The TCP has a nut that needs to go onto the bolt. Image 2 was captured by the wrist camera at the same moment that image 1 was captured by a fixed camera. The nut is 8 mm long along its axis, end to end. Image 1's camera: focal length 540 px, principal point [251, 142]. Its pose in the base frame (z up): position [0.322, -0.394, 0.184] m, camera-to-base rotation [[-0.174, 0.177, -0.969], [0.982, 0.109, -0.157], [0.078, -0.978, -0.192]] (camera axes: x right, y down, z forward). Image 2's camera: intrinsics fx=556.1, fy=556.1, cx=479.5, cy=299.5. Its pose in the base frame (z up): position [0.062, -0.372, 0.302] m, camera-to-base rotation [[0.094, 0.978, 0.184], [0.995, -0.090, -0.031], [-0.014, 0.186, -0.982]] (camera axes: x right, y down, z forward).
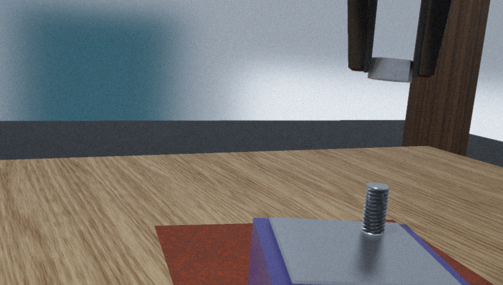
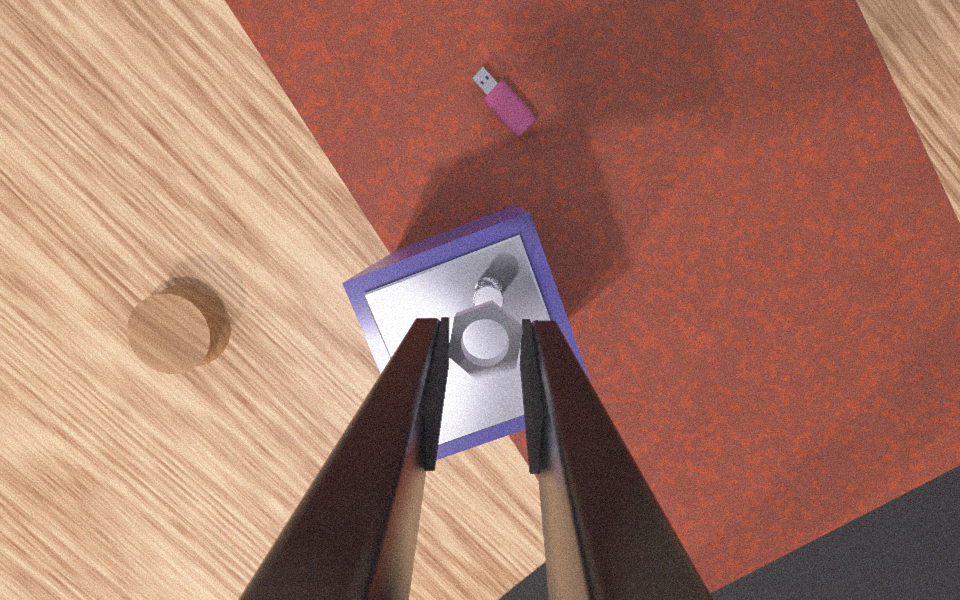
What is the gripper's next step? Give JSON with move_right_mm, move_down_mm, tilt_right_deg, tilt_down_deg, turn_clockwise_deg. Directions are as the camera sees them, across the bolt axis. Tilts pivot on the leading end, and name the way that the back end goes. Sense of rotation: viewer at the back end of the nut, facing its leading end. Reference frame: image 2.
{"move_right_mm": 0.8, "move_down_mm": -0.6, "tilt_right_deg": 0, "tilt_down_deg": 5, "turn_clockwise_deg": 0}
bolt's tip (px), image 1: [378, 185]
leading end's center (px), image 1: [389, 80]
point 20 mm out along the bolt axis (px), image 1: [384, 138]
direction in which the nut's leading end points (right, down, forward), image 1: [-0.10, 0.99, 0.10]
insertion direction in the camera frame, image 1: [-0.08, 0.98, 0.19]
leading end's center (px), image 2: [485, 336]
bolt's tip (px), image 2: [488, 300]
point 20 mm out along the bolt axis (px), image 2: [488, 313]
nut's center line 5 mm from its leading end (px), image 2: [485, 340]
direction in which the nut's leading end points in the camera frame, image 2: [0.01, -0.09, 1.00]
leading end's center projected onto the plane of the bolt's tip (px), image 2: [485, 302]
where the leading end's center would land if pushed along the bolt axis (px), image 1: [376, 185]
